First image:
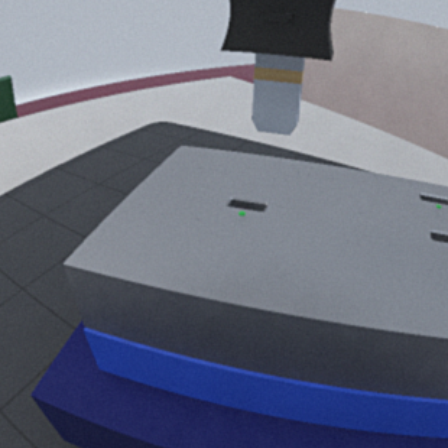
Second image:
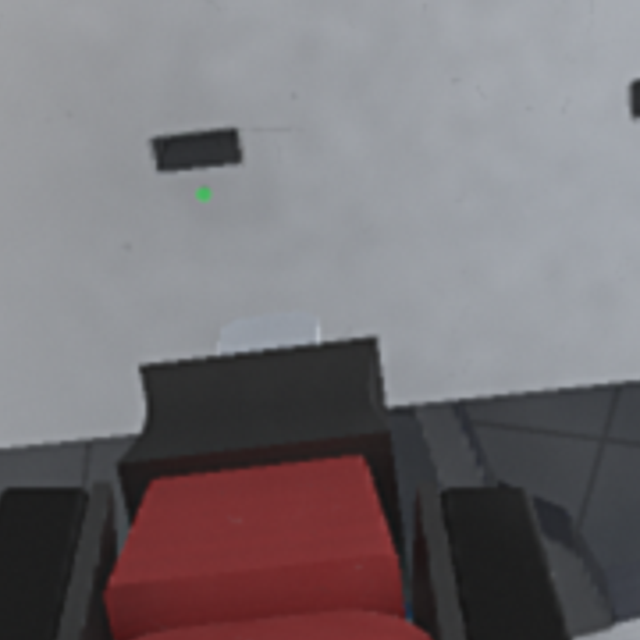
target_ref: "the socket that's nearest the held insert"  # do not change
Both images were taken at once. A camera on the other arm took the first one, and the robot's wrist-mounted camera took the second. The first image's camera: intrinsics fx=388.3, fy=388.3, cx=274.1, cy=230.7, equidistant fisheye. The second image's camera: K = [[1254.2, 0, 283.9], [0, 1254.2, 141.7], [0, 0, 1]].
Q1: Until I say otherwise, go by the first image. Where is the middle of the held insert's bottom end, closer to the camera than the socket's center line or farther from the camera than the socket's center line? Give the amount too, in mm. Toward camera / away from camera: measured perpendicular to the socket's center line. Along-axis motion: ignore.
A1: Closer, 12.8 mm
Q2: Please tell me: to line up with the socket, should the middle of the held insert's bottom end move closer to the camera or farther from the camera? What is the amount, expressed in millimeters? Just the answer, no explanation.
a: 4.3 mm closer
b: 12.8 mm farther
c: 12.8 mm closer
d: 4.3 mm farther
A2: b
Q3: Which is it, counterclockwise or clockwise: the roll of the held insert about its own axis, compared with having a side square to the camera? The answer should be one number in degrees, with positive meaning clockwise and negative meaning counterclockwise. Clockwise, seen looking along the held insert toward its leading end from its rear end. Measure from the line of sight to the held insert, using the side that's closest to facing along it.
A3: 9
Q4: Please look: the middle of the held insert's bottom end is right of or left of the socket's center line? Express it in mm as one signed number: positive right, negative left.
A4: 6.2
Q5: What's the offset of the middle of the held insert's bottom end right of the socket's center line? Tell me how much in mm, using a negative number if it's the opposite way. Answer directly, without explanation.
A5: 6.2
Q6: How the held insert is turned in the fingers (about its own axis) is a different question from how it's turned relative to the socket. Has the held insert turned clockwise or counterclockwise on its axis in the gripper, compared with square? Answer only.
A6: Counterclockwise
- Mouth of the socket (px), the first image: (247, 204)
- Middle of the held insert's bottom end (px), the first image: (274, 131)
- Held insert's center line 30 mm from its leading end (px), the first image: (284, 5)
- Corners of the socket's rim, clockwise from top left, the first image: (231, 197), (267, 203), (263, 211), (226, 205)
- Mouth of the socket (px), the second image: (197, 152)
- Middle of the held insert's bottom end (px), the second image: (271, 327)
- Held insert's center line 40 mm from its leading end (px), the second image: (265, 559)
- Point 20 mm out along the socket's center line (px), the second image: (185, 215)
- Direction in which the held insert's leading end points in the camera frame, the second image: [0.00, -0.34, 0.94]
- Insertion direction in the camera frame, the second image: [0.00, -0.35, 0.93]
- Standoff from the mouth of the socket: 28.2 mm
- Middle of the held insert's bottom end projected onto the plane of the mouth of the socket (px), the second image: (274, 223)
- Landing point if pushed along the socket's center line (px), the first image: (267, 229)
